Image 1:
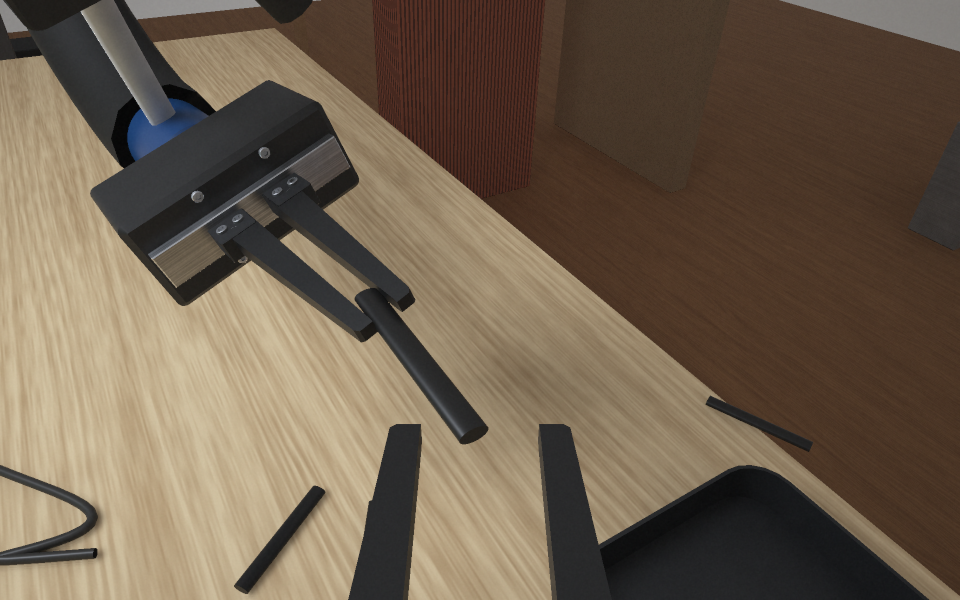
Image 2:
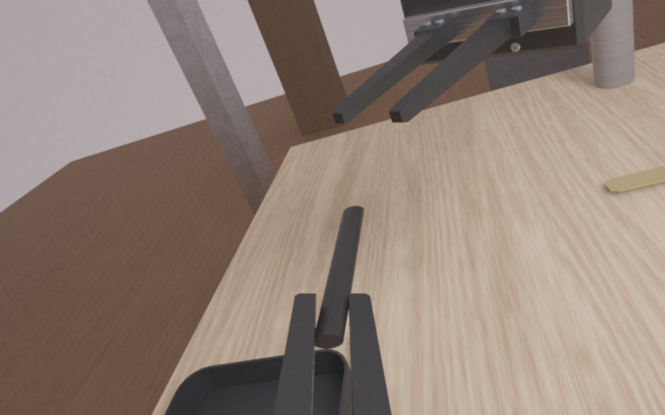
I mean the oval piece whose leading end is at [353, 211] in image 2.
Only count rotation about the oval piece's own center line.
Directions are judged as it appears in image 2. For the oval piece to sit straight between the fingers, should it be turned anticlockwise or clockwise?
clockwise
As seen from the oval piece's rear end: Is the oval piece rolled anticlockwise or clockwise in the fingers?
anticlockwise
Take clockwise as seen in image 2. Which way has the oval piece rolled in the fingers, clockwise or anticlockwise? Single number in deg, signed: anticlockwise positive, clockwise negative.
20
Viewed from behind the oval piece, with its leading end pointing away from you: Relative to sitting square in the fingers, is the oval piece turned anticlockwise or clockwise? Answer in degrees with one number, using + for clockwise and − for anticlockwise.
-20
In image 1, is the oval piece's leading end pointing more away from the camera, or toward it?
toward
